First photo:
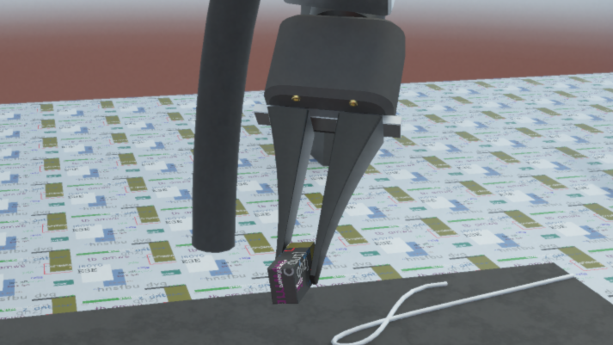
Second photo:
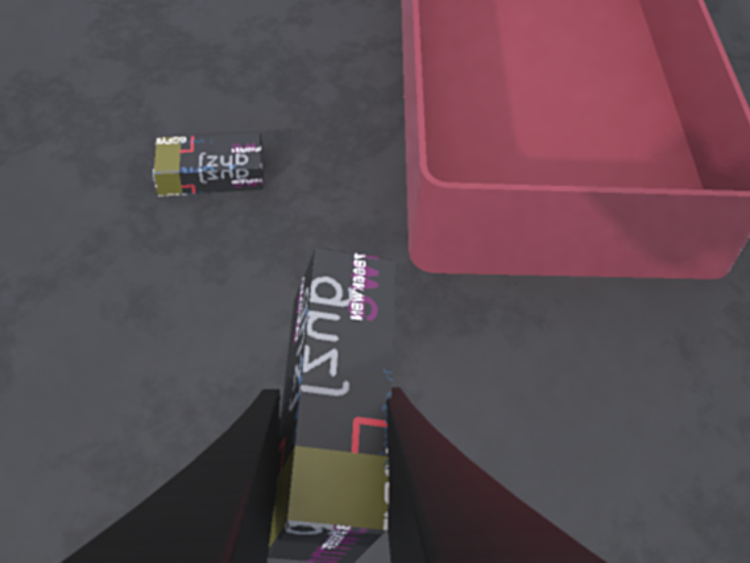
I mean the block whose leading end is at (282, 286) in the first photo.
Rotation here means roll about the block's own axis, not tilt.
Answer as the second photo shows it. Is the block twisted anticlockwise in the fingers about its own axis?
no

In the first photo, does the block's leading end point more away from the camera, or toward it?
toward
